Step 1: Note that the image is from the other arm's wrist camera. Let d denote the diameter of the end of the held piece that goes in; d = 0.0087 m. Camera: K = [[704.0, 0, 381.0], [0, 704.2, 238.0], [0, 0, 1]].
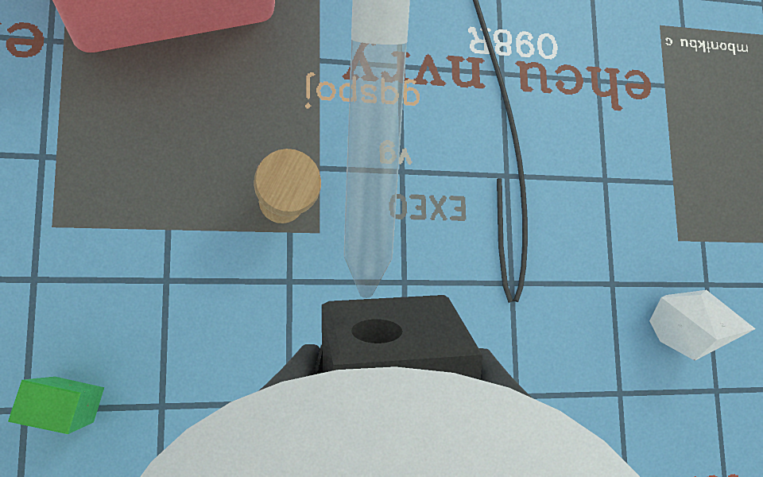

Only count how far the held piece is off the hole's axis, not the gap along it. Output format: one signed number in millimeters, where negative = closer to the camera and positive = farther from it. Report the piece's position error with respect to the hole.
2.2
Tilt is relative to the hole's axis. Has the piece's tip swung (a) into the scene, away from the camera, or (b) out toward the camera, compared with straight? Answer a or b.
a
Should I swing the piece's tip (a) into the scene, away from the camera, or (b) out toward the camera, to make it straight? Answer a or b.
b
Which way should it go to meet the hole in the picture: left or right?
Right
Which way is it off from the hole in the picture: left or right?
Left
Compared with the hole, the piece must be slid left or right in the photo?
Right
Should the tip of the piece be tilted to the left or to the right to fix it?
The tip should be tilted to the right.
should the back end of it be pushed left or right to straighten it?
left
